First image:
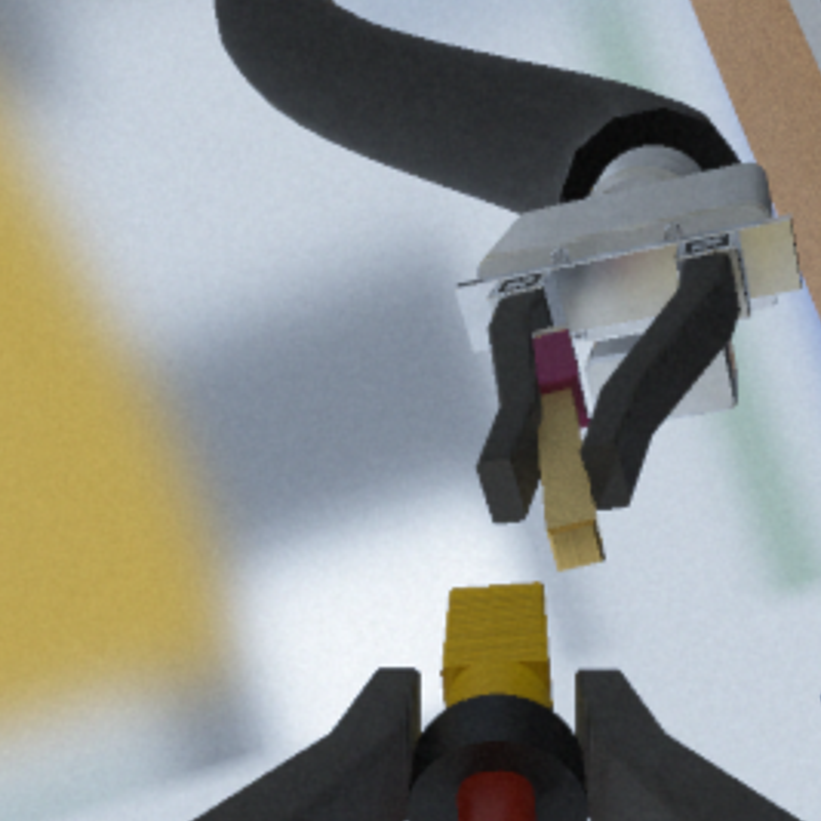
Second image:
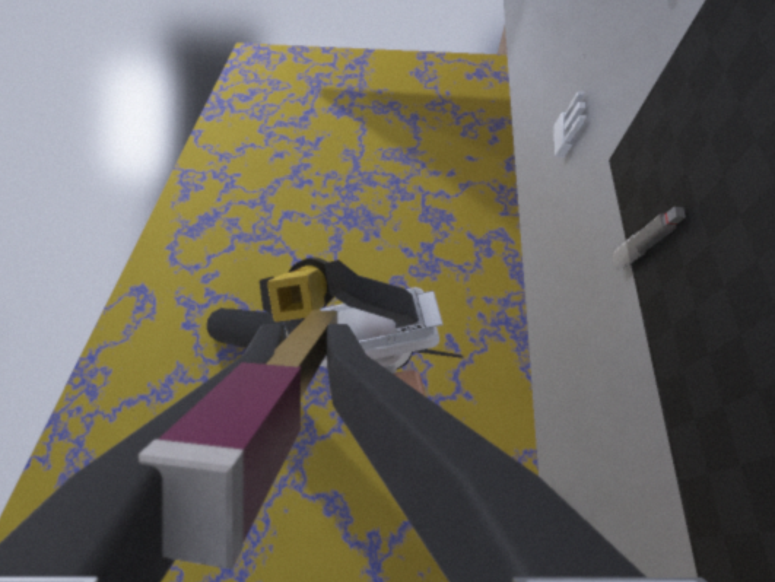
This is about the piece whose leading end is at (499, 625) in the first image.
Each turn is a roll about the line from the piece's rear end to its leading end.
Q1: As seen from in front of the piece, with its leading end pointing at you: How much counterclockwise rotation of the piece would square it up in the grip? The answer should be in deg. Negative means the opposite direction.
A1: 5
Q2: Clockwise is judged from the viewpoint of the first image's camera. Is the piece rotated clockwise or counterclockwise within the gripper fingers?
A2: Counterclockwise
